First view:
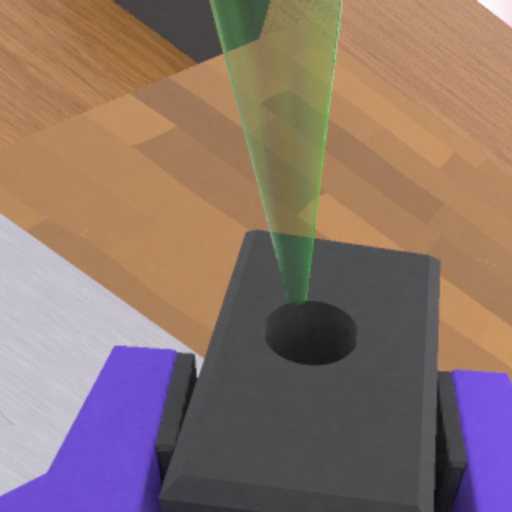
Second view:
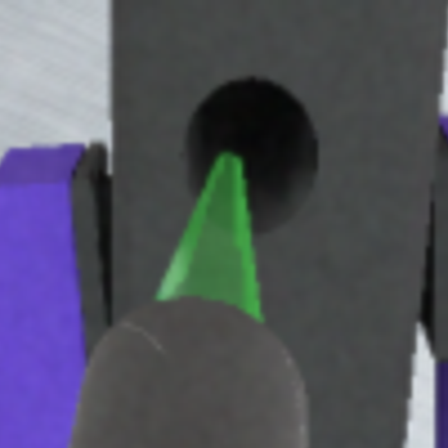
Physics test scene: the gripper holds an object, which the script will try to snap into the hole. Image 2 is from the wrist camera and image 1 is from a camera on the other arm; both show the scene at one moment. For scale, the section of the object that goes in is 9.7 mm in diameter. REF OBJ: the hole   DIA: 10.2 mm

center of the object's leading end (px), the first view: (297, 297)
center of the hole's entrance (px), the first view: (311, 331)
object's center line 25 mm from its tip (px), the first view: (279, 41)
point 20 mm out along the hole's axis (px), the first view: (321, 144)
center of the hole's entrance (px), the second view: (250, 158)
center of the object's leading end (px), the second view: (228, 168)
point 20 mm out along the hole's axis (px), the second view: (250, 234)
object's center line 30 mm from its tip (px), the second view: (198, 381)
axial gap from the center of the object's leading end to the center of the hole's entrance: 4.0 mm
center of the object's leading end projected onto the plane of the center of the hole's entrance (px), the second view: (228, 154)
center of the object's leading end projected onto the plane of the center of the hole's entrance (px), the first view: (296, 328)
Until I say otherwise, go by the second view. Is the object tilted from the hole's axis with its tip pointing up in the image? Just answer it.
yes
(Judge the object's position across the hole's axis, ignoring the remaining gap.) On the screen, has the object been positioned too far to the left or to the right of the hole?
It has been positioned too far to the left.
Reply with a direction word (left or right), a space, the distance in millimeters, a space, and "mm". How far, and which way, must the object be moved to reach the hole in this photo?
right 1.6 mm
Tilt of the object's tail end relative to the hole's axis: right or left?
left
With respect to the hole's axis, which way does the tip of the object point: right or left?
right
